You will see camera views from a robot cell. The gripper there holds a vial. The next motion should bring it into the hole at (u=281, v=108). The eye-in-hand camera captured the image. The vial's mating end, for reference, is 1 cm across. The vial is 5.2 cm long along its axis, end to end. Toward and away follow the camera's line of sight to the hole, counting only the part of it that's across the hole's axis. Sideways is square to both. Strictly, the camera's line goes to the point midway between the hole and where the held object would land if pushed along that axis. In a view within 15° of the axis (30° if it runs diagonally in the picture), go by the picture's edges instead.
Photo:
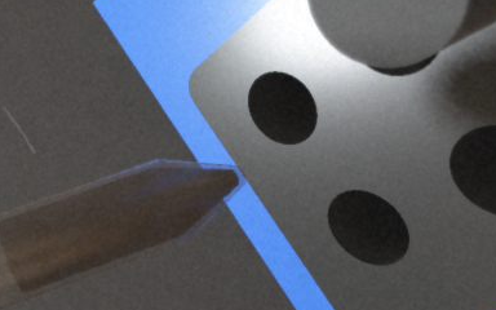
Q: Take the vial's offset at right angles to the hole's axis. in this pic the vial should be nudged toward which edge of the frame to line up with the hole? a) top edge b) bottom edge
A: a
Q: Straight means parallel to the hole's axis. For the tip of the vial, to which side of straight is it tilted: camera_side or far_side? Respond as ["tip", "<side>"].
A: ["tip", "camera_side"]
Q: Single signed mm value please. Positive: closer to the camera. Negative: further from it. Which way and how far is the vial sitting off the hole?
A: 7.5
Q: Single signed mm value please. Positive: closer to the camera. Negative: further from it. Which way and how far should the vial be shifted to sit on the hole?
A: -7.5
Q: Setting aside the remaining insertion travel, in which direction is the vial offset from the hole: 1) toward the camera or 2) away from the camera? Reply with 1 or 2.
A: 1
